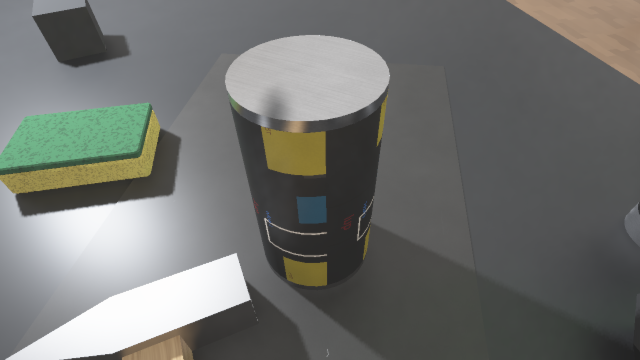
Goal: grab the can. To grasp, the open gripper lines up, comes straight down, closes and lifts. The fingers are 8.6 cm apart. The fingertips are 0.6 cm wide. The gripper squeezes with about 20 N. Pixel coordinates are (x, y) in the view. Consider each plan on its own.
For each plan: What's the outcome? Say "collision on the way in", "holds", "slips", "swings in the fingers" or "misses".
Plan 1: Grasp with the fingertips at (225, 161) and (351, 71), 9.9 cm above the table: holds
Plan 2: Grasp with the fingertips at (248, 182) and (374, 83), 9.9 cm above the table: holds
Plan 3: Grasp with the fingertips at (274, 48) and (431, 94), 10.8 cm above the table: slips
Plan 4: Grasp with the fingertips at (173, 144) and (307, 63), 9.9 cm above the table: slips
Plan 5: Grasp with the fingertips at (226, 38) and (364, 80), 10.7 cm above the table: collision on the way in
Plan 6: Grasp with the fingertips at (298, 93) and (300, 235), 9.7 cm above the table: collision on the way in
